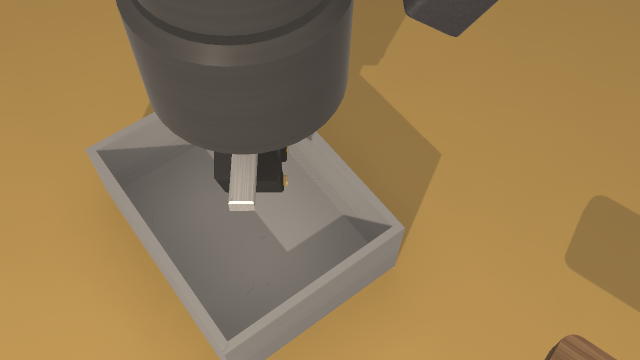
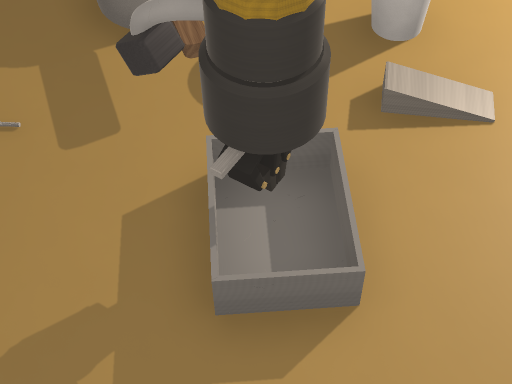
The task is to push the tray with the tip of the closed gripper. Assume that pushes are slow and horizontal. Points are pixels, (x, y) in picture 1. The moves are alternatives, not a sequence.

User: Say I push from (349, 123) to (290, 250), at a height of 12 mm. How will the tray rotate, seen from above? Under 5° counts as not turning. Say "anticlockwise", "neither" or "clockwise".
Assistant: clockwise

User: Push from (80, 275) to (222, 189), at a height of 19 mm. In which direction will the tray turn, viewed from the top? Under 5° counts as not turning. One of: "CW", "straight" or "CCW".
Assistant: CW
